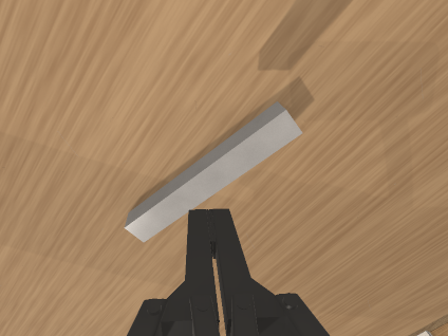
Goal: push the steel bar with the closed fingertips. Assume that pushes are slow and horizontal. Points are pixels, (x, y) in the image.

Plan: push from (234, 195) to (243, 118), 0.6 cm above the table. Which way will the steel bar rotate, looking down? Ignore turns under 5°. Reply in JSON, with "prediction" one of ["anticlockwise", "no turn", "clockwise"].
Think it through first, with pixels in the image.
In the image, it goes mostly up.
The center of mass is at (204, 177).
The push's line passes right of the center of mass.
Pushing up, right of the center of mass, turns it counterclockwise.
Answer: {"prediction": "anticlockwise"}
